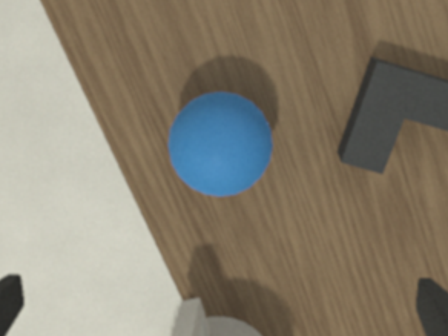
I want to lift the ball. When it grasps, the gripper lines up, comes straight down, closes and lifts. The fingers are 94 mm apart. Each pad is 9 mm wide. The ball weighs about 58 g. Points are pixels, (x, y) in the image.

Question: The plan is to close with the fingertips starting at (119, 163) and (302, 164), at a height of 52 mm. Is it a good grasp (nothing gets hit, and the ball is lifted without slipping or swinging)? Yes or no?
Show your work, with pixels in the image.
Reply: Way in: clear.
The fingers overlap it by 5 mm from their tips.
They meet a corner or a slope.
That's too steep for friction to hold.
Answer: No
